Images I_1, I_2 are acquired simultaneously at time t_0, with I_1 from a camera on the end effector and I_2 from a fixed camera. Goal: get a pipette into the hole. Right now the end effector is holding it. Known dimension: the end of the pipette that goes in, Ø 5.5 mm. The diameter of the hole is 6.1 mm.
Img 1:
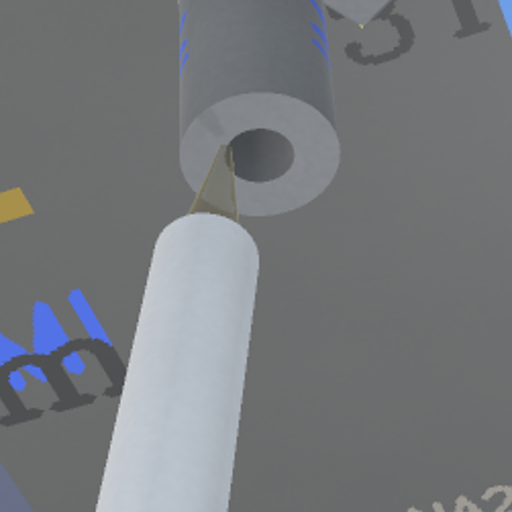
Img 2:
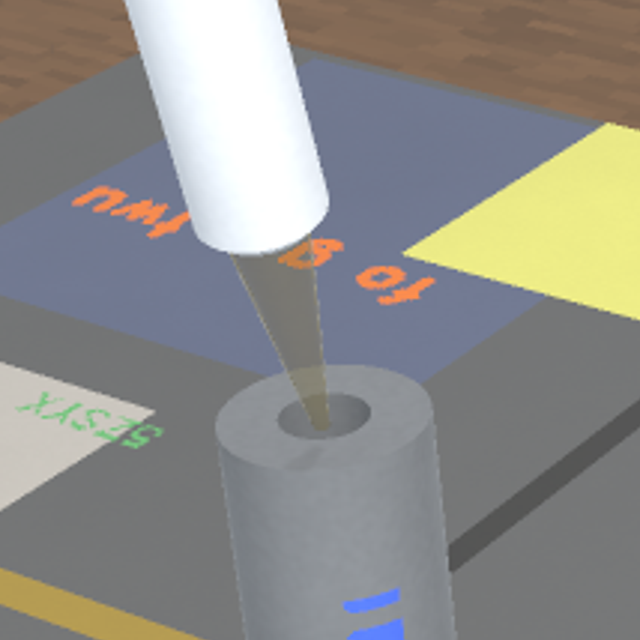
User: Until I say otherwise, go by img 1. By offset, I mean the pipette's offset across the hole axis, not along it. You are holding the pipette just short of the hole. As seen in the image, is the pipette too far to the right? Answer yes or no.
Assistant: No
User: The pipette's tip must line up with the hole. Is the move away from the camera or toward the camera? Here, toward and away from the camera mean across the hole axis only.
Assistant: Away
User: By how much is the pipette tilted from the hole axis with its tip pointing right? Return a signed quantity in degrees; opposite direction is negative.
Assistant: +6
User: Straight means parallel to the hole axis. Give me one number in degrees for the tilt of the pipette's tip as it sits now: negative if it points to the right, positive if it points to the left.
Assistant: -6°
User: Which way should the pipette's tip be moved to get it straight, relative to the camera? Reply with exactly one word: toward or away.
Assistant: toward
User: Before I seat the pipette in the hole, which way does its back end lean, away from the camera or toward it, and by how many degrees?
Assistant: Toward the camera, by 11 degrees.
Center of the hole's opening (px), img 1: (259, 155)
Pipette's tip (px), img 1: (225, 149)
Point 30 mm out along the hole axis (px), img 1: (274, 412)
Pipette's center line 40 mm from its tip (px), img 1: (175, 437)
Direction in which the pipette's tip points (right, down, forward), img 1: [0.13, -0.43, 0.90]
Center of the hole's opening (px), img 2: (324, 416)
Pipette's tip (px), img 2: (321, 425)
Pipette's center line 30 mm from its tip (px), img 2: (213, 42)
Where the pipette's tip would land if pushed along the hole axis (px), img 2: (323, 442)
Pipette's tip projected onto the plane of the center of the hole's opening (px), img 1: (225, 140)
